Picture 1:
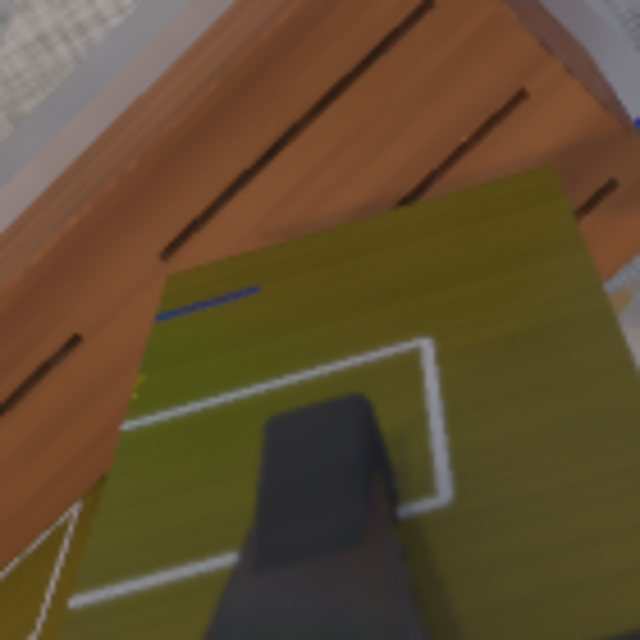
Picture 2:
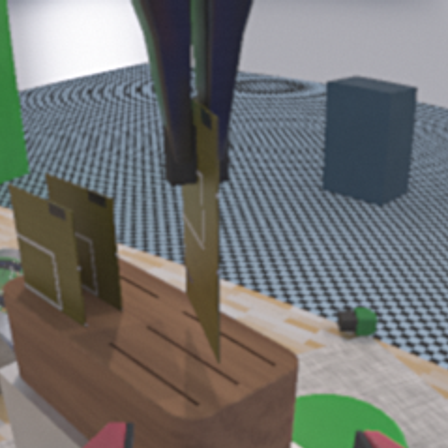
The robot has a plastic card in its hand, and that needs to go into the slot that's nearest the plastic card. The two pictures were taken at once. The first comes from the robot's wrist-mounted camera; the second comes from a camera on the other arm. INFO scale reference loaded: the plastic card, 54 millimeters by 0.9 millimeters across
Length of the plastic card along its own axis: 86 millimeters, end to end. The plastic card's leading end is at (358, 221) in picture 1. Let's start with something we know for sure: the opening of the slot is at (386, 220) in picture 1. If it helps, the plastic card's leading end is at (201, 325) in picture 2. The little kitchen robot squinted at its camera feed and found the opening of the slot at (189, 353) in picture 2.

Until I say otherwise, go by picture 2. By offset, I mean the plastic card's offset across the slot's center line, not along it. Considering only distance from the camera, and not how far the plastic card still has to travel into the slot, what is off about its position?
It is too far from the camera
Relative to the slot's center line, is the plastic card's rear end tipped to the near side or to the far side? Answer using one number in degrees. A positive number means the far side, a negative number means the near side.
0
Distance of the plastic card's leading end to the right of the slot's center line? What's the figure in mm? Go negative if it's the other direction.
4.8
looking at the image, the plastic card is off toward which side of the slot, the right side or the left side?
the right side
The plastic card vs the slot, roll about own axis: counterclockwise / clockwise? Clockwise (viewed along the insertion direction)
Clockwise
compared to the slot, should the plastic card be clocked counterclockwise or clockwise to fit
counterclockwise
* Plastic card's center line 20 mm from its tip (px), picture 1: (360, 293)
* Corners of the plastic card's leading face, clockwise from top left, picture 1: (177, 271), (541, 165), (542, 171), (179, 277)
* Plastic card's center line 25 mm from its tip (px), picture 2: (200, 266)
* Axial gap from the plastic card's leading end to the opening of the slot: 10.1 mm
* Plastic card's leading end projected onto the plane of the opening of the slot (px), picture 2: (202, 347)
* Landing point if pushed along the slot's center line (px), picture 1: (357, 191)
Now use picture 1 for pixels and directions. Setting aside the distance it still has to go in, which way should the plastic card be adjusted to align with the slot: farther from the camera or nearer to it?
Farther
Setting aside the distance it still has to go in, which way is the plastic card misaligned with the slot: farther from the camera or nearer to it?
Nearer
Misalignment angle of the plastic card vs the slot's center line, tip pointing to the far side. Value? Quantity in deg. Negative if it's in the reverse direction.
0
